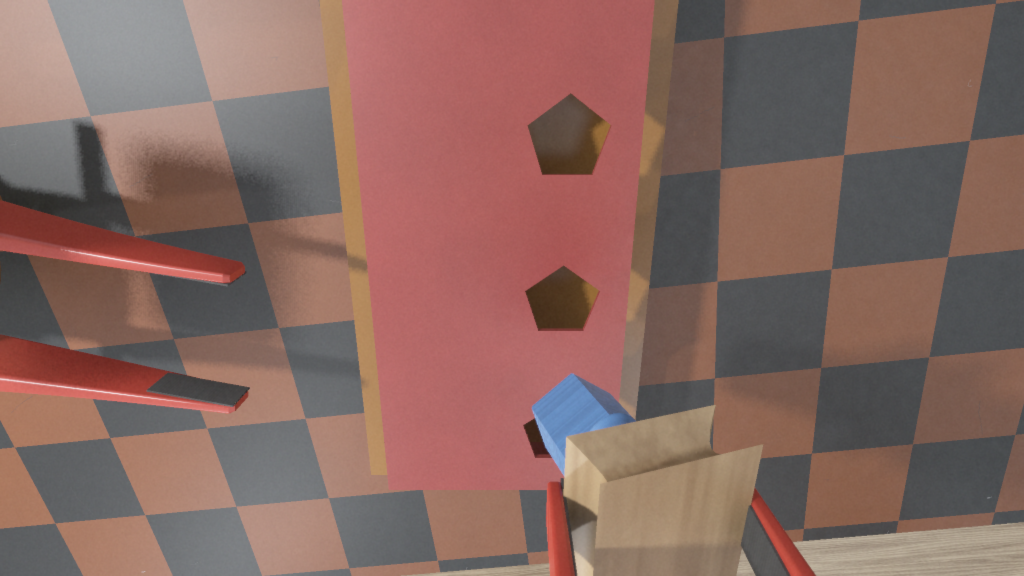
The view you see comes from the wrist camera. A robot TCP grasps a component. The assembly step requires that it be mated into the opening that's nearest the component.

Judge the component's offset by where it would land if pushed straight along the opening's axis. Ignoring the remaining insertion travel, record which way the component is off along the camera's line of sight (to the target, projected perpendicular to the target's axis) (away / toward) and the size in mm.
Away, 18.8 mm

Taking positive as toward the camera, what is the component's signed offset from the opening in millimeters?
-18.8 mm

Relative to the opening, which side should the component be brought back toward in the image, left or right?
Right

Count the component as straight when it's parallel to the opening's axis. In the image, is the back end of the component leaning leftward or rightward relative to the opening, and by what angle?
Rightward, 18.0°

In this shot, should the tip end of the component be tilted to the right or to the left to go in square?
It should be tilted to the right.
